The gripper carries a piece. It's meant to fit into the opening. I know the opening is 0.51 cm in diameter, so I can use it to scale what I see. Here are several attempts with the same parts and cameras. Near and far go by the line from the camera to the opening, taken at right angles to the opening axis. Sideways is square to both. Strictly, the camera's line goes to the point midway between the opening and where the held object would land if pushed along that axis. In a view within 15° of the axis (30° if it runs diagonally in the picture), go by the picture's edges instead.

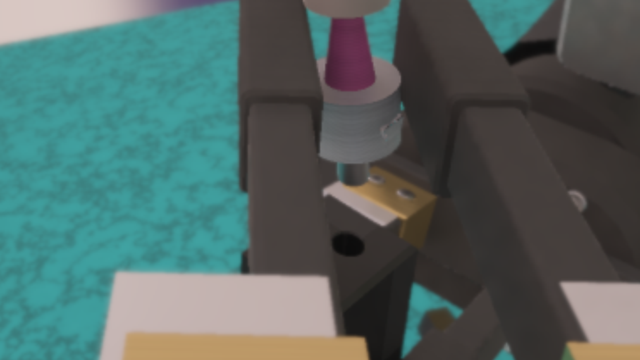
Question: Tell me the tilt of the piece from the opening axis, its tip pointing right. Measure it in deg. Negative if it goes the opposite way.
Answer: +6.3

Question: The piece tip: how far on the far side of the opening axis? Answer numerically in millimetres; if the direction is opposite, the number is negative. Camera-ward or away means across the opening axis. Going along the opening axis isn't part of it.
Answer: +2

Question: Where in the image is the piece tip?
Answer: x=353, y=177

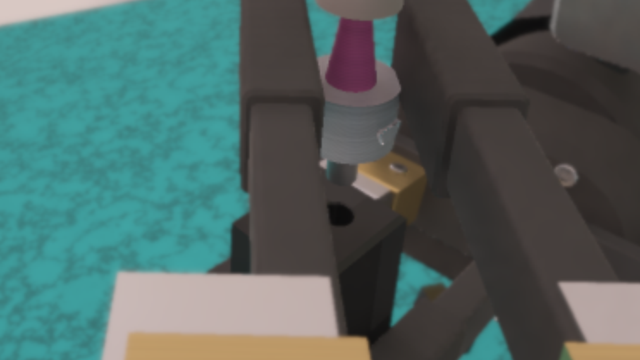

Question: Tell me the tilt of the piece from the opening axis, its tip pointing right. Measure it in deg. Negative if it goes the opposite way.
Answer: 0.0

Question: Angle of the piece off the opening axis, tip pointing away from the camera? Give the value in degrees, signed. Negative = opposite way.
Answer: 0.0

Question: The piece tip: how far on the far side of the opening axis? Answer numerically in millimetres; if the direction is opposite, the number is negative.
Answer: 0

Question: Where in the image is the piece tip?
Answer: x=341, y=176

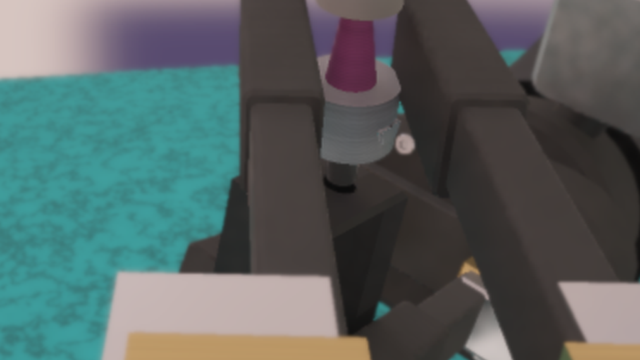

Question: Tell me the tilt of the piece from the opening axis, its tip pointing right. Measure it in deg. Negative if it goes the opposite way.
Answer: +6.2

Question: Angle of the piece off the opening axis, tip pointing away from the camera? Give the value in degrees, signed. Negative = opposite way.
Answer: +9.0

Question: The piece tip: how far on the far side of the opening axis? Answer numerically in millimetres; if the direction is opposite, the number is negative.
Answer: 0

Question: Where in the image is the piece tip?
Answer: x=341, y=176

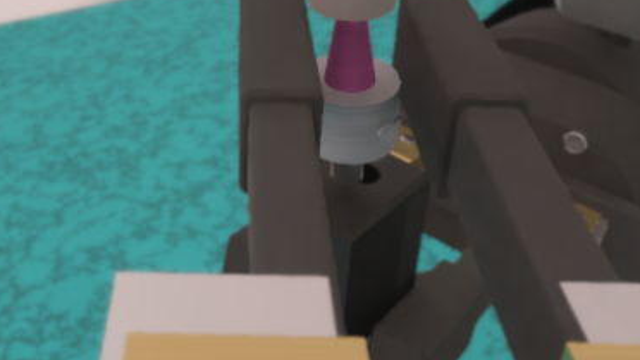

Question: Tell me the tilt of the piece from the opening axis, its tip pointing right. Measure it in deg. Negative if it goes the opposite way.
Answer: +3.3

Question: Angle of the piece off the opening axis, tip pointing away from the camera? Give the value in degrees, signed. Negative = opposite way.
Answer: +1.1

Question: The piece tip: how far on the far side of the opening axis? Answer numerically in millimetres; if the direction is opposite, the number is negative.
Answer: -4

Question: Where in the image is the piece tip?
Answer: x=346, y=175

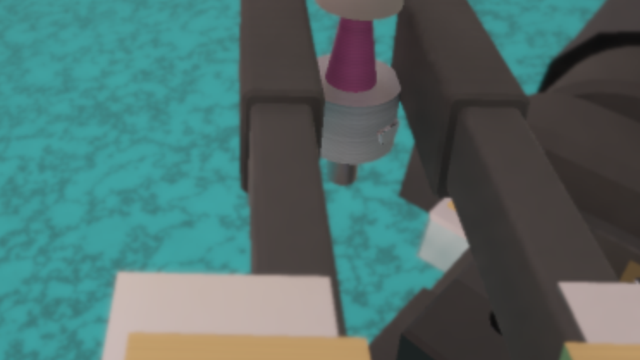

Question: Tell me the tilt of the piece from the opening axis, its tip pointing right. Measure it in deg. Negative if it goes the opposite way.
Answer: +0.9

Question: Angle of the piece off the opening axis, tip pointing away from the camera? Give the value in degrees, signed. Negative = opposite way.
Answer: -4.8

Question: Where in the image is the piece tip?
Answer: x=341, y=176

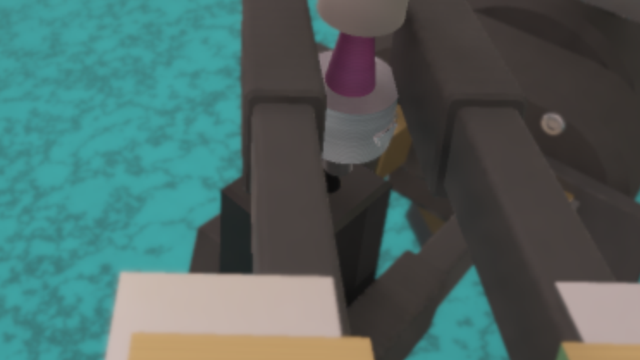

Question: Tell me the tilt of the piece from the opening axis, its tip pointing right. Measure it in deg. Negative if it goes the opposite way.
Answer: -0.9

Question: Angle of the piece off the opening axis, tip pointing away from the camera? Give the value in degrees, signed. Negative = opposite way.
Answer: +1.5

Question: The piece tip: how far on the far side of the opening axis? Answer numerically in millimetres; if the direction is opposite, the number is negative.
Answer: 0

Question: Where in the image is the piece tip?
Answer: x=337, y=165

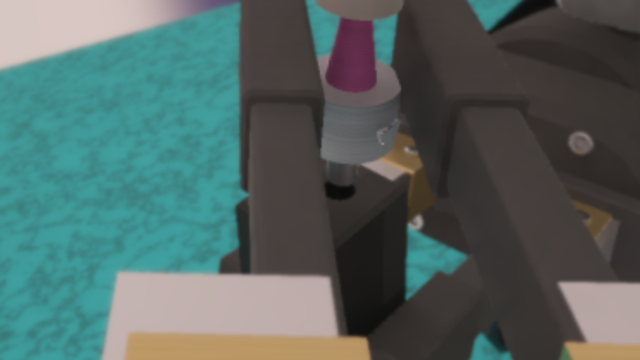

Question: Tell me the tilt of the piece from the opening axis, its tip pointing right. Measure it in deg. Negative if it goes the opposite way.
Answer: -5.5

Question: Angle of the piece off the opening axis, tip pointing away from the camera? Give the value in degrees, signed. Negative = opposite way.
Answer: +0.7

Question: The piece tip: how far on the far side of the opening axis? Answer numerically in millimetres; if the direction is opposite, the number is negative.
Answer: -3

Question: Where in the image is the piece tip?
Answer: x=341, y=176

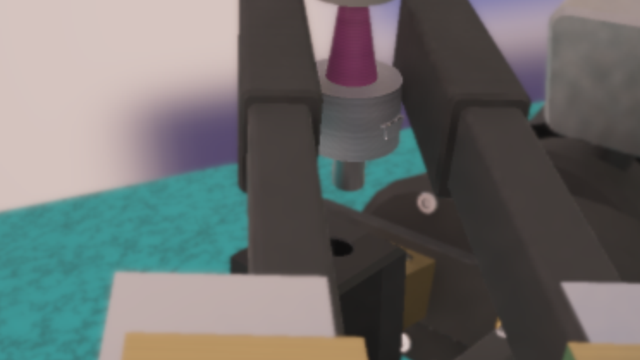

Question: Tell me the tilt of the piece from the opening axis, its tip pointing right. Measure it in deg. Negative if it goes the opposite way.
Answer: +0.2

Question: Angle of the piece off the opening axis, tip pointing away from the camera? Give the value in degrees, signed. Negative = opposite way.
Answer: +6.5

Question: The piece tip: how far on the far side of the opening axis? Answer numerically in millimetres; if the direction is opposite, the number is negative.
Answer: -3

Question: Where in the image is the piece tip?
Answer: x=348, y=183
